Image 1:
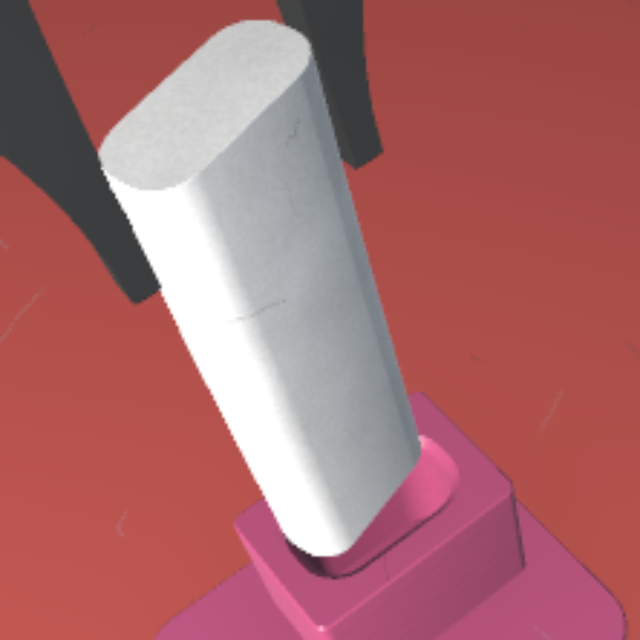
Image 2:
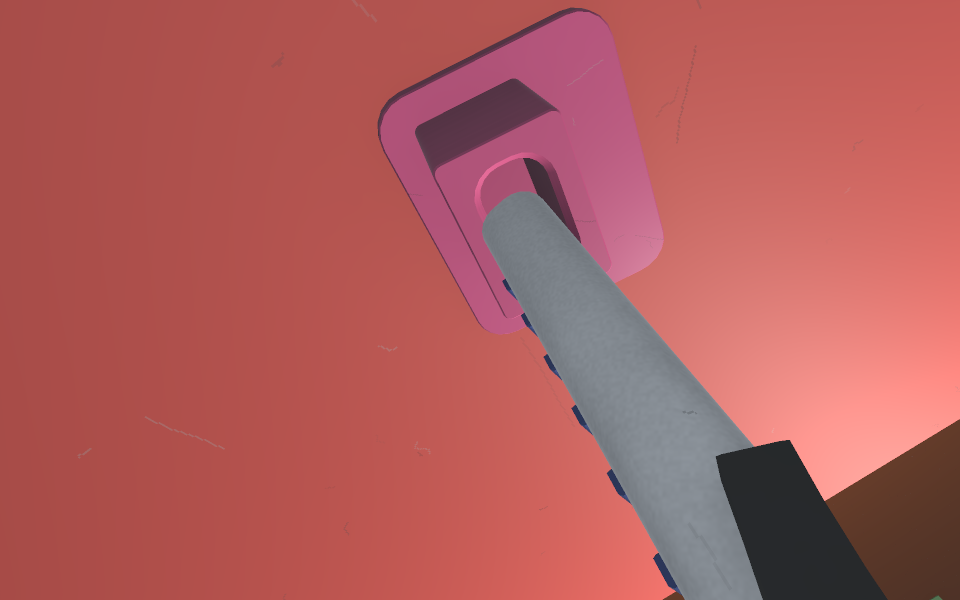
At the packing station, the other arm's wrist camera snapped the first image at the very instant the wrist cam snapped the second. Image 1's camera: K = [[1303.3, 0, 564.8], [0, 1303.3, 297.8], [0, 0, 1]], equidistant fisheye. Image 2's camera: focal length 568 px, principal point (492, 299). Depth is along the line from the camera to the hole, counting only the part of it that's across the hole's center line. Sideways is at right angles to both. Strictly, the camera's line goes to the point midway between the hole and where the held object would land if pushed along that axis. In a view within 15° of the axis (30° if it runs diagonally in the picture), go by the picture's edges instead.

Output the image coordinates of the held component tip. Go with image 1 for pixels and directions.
(351, 484)

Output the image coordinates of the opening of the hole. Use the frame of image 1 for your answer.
(371, 504)

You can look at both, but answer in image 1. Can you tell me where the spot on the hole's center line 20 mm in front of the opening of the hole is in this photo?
(352, 447)

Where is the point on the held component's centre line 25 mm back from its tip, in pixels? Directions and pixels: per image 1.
(322, 411)

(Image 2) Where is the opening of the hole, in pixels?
(530, 224)

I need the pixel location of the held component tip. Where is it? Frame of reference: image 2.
(538, 248)

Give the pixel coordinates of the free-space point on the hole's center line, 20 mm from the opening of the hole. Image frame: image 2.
(558, 264)

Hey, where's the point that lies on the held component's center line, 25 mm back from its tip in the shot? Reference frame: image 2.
(581, 309)

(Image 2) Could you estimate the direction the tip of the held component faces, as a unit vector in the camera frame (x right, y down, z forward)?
[-0.26, -0.53, 0.80]

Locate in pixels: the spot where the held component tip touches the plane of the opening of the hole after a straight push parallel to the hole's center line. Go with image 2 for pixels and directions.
(528, 233)

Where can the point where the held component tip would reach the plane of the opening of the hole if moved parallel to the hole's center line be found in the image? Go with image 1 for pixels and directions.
(359, 505)

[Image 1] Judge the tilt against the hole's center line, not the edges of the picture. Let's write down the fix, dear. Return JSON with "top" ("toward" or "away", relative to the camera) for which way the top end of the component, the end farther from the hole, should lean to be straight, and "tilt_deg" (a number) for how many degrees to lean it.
{"top": "away", "tilt_deg": 2}

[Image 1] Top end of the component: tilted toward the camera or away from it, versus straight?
Toward

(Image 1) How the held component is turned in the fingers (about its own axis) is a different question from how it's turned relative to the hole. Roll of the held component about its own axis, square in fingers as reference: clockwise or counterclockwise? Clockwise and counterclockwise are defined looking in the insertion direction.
counterclockwise

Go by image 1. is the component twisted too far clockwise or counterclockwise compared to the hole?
counterclockwise

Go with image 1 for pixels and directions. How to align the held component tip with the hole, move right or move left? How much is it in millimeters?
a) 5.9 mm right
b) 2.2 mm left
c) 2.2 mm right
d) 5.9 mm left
c

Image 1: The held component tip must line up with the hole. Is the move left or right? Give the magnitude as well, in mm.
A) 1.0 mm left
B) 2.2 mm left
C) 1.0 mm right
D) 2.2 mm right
D

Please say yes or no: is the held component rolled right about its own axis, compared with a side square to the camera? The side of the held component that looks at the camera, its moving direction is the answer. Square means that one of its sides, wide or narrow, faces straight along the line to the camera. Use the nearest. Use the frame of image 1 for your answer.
yes

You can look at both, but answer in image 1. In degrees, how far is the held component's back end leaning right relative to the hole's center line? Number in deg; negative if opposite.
-1
